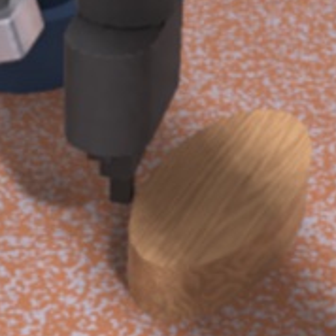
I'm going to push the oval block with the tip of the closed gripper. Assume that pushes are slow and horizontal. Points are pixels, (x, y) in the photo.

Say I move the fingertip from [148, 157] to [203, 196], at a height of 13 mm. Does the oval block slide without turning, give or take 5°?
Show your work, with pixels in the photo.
In the photo, it goes mostly right.
The center of mass is at [222, 208]. Projected to the push's height, it's at [222, 213].
The push's line passes through the center of mass.
Pushing right, through the center of mass, slides it with almost no turn.
Answer: Yes
